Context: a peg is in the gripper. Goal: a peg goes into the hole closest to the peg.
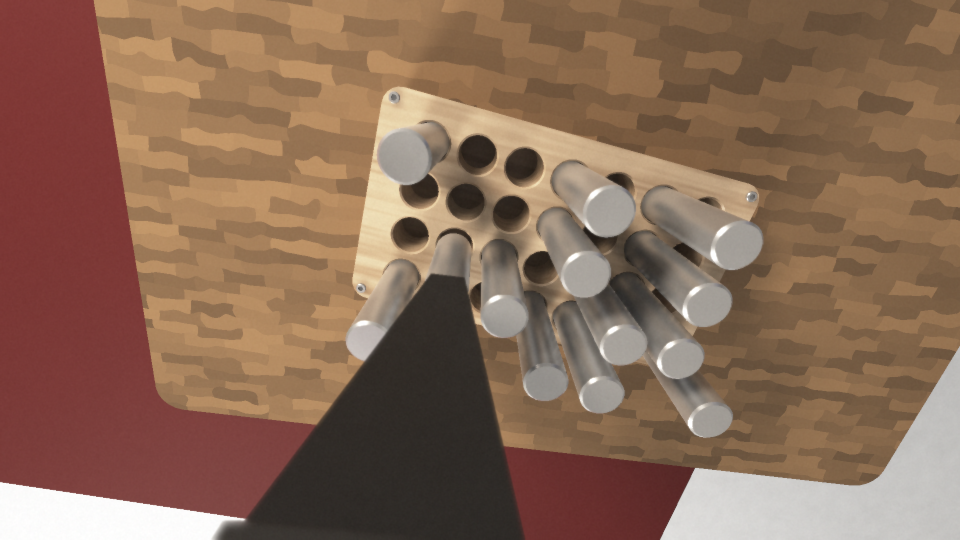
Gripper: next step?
It's lined up and straight, so slide it straight in.

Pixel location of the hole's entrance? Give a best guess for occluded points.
(455, 246)

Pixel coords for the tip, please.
(453, 250)

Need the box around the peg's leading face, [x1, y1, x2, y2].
[438, 234, 469, 264]

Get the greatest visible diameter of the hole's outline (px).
36 px

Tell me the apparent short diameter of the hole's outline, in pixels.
34 px

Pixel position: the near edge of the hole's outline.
(458, 229)

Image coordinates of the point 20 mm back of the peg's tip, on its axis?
(451, 262)

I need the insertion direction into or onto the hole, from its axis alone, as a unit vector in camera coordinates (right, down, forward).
[0.01, -0.36, 0.93]

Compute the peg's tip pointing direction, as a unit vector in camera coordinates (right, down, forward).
[0.00, -0.36, 0.93]

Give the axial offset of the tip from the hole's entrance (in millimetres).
6.3 mm

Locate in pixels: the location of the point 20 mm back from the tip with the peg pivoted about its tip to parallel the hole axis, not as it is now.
(450, 262)

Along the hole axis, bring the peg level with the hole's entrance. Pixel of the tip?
(454, 246)

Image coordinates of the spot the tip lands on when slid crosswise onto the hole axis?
(454, 250)

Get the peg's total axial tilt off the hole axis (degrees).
0.5°
